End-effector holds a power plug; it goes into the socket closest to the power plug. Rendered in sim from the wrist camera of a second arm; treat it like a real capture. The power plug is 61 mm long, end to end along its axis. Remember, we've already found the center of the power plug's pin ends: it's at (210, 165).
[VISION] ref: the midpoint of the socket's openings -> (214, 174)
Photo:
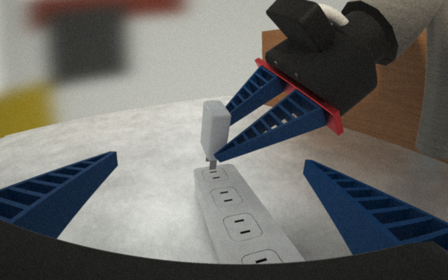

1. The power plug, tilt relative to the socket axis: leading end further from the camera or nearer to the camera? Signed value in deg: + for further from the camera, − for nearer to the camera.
+14
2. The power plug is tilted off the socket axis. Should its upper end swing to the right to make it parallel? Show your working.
Leading end at (210, 165)
50 mm back along its center line: (215, 119)
If it were straight, that would be at (207, 114)
The difference has a component of 7.3 px to the right
At about 1.15 px/mm, that's 7.3 / 1.15 = 6.3 mm
Its upper end leans asin(6.3 / 50) = 7° that way, so its leading end points to the left
Answer: no
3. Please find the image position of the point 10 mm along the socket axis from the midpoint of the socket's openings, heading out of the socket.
(214, 165)
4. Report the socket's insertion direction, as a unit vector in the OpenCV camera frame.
[0.03, 0.94, 0.34]
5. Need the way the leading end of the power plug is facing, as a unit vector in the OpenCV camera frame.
[-0.12, 0.83, 0.55]
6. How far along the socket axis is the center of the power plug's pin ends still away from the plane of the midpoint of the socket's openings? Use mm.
11.1 mm
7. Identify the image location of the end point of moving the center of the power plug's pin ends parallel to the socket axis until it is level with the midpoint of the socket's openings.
(211, 175)
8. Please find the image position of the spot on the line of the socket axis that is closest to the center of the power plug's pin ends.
(214, 164)
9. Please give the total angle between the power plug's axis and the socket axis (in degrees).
16 degrees
